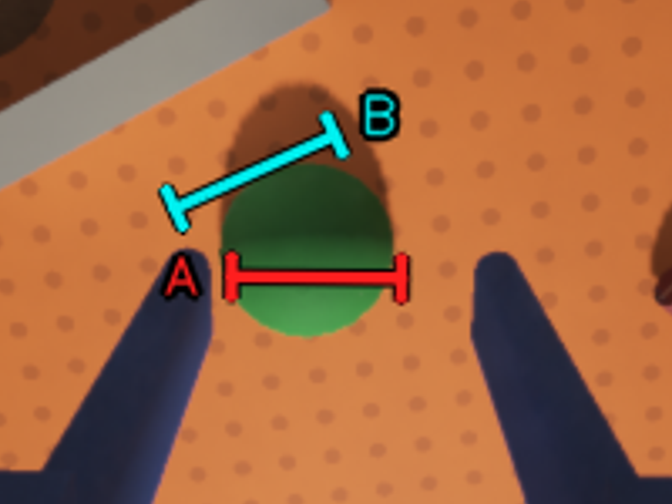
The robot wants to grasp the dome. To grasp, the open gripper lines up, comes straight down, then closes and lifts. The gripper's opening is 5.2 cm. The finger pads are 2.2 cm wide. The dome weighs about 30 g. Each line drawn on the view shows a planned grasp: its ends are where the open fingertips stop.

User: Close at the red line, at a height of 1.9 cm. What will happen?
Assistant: It slips out of the fingers as they lift.
